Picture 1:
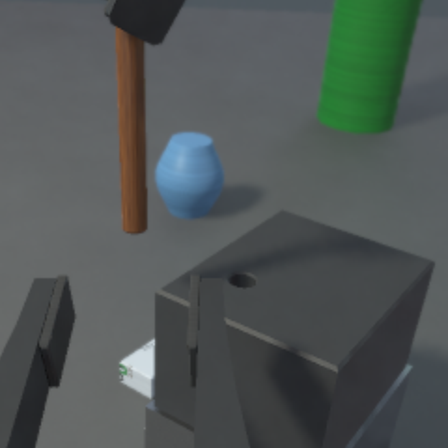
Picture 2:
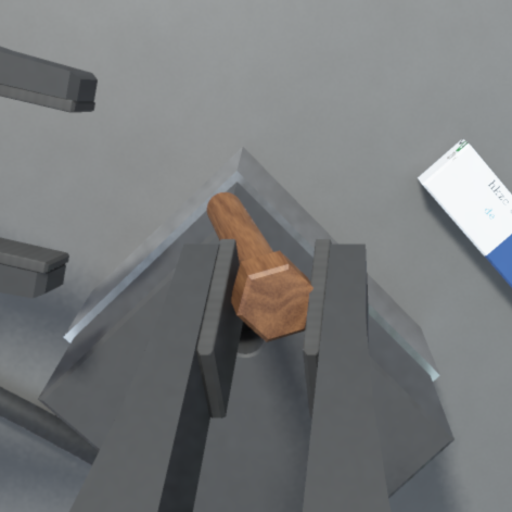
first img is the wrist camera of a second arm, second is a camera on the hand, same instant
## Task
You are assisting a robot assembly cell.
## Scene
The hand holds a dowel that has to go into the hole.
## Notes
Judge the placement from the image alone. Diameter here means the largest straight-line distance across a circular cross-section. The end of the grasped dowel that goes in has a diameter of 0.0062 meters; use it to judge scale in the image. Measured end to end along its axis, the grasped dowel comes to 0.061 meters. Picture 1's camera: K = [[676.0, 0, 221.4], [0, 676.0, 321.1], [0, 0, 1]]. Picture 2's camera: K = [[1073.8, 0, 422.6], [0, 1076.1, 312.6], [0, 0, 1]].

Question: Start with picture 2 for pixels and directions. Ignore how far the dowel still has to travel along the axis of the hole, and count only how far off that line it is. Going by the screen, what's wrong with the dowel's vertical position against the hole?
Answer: It's high

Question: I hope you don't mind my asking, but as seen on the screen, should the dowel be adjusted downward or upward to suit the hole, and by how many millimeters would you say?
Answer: Downward, 29 mm

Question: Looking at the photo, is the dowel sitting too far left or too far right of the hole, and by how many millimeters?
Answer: Too far left, 2 mm

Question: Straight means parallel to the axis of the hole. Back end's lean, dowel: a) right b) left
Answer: a

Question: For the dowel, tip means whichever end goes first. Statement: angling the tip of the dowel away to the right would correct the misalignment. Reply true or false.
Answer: true
